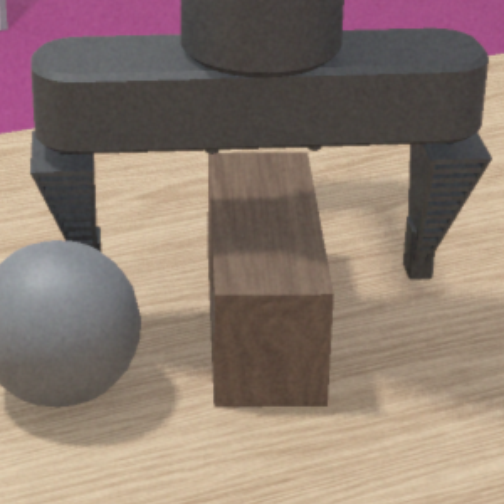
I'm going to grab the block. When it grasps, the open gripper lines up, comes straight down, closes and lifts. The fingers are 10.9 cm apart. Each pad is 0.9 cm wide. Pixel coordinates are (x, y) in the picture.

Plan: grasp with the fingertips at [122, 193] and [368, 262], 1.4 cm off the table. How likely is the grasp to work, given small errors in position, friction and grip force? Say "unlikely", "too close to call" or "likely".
too close to call
